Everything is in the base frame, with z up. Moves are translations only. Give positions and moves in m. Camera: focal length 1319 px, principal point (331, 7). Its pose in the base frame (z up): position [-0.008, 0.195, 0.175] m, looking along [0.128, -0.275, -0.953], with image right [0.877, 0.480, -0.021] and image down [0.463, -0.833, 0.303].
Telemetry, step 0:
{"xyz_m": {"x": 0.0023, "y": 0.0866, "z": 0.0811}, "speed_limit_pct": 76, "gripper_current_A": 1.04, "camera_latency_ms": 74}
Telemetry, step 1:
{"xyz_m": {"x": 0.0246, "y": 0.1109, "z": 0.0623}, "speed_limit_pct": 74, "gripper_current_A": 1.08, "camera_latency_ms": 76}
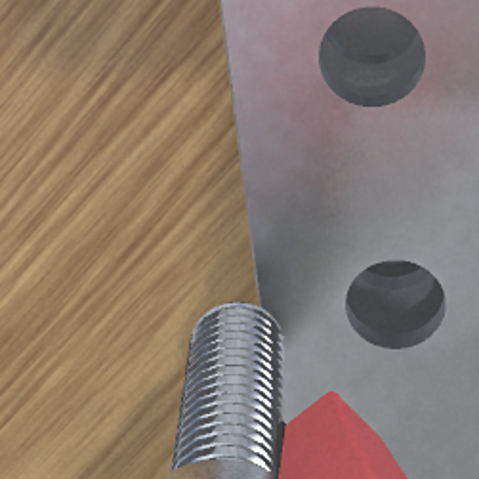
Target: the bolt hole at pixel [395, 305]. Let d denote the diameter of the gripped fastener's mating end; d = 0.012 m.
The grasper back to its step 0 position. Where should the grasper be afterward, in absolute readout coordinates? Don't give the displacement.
{"x": 0.0023, "y": 0.0866, "z": 0.0811}
